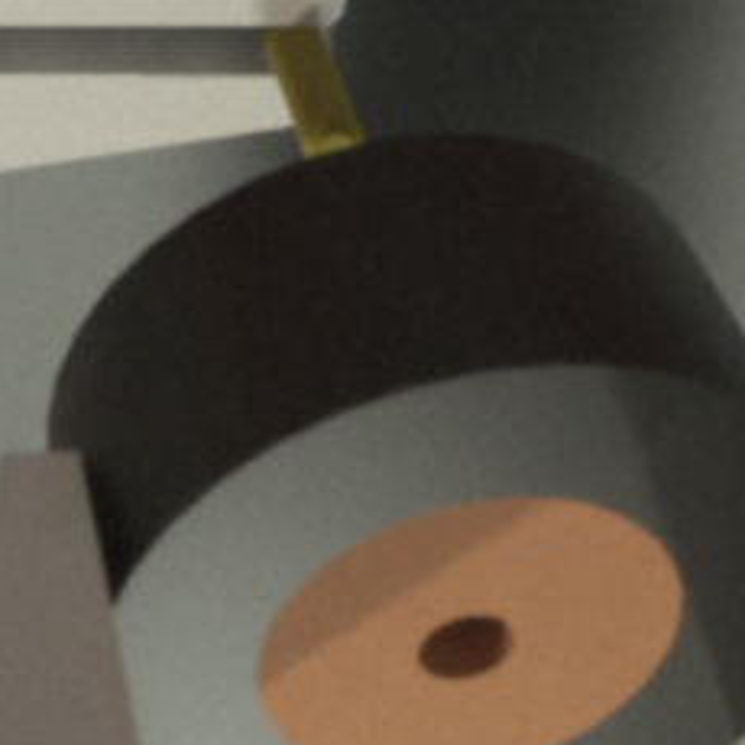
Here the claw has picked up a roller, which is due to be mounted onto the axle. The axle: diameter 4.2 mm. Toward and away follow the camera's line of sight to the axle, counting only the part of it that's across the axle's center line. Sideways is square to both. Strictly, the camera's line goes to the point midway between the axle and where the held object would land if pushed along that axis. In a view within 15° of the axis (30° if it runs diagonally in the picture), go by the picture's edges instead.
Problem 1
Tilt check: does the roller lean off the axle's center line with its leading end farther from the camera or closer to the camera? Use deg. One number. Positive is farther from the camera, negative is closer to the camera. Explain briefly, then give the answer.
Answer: Leading end at (369, 398)
10 mm back along its center line: (415, 517)
If it were straight, that would be at (410, 514)
The difference has a component of 5.1 px farther from the camera
At about 12.6 px/mm, that's 5.1 / 12.6 = 0.4 mm
Its tail end leans asin(0.4 / 10) = 2° that way, so its leading end points closer to the camera
=> -2
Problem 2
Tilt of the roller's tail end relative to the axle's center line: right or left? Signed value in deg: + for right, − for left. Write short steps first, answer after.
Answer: Leading end at (369, 398)
10 mm back along its center line: (415, 517)
If it were straight, that would be at (410, 514)
The difference has a component of 4.1 px right
At about 18.59 px/mm, that's 4.1 / 18.59 = 0.2 mm
Its tail end leans asin(0.2 / 10) = 1° that way, so its leading end points left
=> +1
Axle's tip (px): (335, 150)
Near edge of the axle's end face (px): (330, 136)
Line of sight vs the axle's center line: 36°
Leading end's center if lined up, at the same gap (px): (431, 395)
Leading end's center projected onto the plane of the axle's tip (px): (283, 152)
